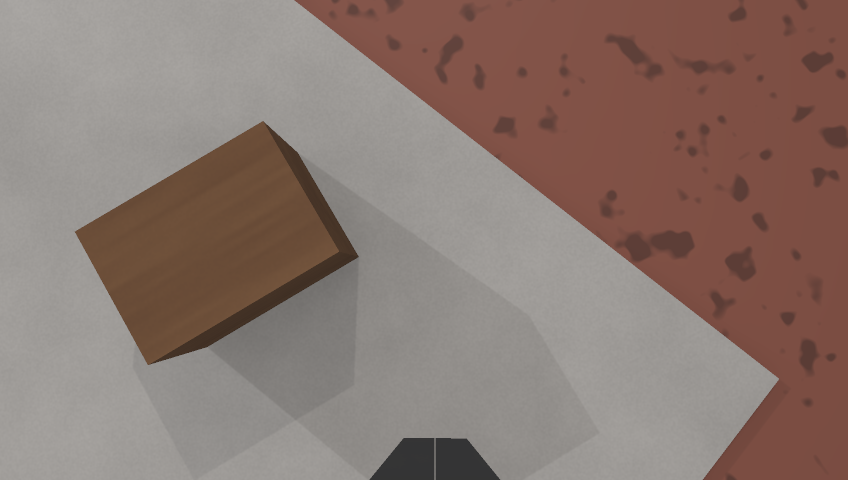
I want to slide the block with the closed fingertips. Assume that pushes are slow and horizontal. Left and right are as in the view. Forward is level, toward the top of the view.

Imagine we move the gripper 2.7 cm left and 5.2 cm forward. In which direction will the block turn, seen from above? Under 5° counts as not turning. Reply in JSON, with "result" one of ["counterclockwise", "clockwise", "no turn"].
{"result": "counterclockwise"}
